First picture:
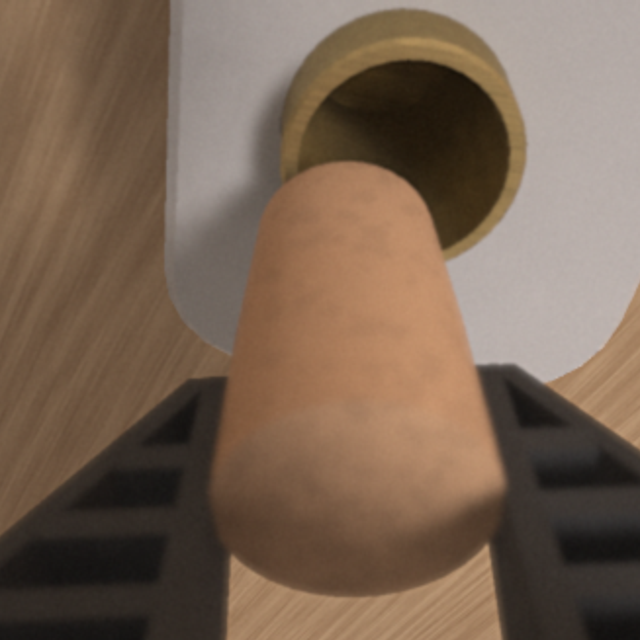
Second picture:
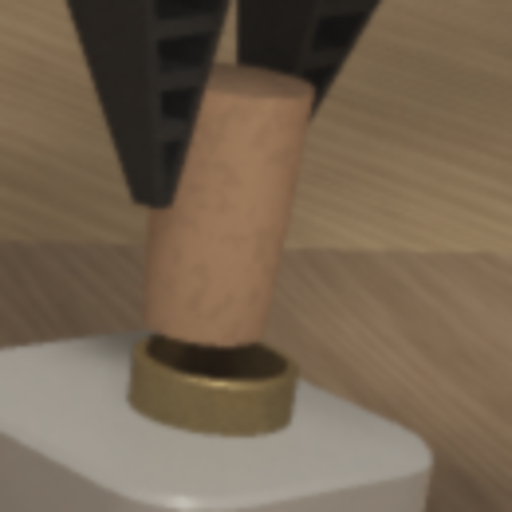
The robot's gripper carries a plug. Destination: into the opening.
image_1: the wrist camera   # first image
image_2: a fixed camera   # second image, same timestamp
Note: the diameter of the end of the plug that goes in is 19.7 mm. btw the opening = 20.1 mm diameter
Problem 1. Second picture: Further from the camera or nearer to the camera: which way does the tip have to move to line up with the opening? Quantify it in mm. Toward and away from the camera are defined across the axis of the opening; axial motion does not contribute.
8.7 mm nearer

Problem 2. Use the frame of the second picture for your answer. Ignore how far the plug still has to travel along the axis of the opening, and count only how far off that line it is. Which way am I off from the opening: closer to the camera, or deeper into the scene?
Deeper into the scene.

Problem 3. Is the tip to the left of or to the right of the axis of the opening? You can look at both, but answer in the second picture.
left

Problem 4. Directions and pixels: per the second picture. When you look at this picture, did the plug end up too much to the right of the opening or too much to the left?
left

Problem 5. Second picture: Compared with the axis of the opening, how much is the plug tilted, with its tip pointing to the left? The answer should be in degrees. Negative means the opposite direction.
0

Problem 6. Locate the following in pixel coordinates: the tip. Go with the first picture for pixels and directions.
(345, 244)

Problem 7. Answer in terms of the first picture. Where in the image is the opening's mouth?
(403, 168)

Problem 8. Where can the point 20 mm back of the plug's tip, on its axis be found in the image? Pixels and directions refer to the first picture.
(351, 374)

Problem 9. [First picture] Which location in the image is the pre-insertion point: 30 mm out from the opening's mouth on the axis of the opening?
(439, 372)

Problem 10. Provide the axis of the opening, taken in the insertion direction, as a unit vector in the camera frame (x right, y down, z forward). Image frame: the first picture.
[-0.04, -0.72, 0.69]

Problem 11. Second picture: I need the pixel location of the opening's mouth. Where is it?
(216, 356)

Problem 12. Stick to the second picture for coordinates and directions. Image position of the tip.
(202, 326)

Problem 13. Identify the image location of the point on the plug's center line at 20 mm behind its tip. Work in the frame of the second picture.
(222, 188)

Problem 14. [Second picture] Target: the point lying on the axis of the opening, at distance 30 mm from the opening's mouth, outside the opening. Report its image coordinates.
(246, 144)

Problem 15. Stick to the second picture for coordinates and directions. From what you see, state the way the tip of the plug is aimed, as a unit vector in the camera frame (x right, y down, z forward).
[-0.12, 0.91, 0.41]

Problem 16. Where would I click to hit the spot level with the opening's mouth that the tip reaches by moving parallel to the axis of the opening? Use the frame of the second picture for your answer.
(201, 335)

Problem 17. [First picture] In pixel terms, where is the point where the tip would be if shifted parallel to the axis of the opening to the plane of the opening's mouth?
(345, 237)

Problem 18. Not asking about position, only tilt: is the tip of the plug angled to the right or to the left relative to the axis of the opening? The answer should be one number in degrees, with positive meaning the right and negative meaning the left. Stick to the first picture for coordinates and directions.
+1

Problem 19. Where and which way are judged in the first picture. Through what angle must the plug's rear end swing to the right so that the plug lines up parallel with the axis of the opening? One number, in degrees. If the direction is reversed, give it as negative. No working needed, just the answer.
+1

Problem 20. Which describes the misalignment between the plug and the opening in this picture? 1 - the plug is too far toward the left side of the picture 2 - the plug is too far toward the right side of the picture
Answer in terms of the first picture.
1

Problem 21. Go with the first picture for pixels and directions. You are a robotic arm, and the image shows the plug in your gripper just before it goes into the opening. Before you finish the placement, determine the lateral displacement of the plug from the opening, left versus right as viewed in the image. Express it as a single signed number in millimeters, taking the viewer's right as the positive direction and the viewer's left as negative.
-6.4 mm
